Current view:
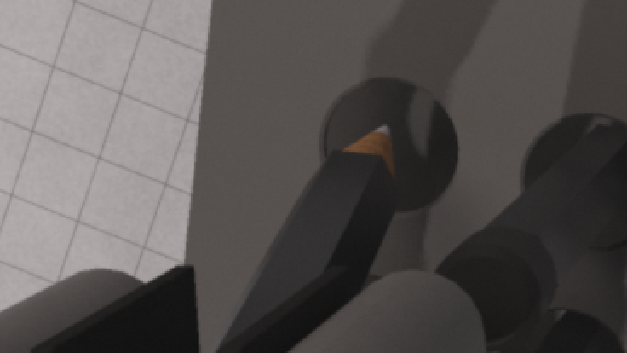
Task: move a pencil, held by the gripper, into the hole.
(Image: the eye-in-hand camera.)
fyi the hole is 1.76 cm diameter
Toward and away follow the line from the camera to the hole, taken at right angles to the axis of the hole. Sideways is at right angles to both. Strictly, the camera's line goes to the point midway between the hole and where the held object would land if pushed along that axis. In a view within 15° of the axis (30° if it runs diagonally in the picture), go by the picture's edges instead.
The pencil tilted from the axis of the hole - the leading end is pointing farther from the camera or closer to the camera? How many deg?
1° farther
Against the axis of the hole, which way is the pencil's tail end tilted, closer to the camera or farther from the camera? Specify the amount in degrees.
1° closer
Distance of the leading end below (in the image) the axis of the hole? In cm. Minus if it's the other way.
-0.24
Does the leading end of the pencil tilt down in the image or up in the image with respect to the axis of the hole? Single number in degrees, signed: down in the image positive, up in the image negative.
-12
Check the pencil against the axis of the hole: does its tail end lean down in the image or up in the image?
Down
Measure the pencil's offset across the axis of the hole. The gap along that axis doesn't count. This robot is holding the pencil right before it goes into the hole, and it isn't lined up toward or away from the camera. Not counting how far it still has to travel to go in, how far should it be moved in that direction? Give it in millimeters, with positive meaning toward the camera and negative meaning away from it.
-1.5 mm
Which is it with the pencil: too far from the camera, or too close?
Too close to the camera, 1.5 mm.
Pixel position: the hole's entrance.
(390, 148)
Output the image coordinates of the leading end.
(385, 129)
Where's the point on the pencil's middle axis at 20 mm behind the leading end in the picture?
(355, 187)
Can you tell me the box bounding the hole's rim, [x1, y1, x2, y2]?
[322, 81, 457, 214]
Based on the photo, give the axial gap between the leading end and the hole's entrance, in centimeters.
0.19
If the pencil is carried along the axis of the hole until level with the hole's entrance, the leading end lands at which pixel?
(389, 127)
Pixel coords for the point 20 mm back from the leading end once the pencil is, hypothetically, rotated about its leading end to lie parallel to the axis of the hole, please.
(332, 158)
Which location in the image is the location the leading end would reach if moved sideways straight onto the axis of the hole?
(385, 151)
